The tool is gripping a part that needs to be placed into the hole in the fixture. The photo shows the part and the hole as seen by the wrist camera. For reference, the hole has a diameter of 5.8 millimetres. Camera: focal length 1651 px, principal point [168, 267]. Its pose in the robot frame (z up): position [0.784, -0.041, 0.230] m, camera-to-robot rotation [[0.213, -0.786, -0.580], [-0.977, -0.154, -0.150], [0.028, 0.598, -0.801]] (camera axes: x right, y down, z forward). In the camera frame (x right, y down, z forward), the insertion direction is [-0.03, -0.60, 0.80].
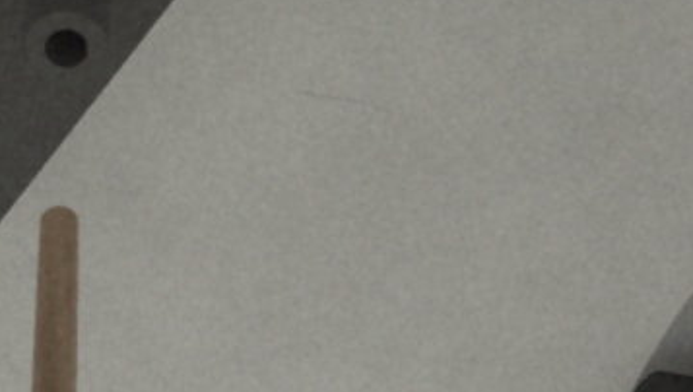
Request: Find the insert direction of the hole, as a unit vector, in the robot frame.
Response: [0.00, 0.00, -1.00]

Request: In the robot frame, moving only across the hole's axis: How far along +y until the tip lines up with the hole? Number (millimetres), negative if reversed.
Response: 0.2

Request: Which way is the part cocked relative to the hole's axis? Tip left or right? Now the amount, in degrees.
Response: 0°

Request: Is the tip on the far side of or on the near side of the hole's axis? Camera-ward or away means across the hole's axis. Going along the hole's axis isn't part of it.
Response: far side

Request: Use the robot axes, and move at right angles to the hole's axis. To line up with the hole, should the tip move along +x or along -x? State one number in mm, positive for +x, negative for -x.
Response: 0.7

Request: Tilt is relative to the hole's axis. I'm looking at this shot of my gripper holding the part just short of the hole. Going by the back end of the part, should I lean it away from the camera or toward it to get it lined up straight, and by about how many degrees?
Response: Away from the camera, 4°

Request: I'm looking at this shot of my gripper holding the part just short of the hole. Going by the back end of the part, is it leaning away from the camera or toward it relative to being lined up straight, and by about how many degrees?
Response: Toward the camera, 4°

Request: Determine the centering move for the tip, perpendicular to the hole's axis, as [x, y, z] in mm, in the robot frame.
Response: [0.7, 0.2, 0.0]

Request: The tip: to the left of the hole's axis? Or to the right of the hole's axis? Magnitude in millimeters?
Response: right, 0.1 mm
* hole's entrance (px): [66, 48]
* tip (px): [59, 222]
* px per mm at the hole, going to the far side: 6.7
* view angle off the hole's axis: 29°
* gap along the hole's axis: 38.8 mm
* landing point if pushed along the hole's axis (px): [66, 53]
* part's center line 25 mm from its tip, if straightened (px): [53, 365]
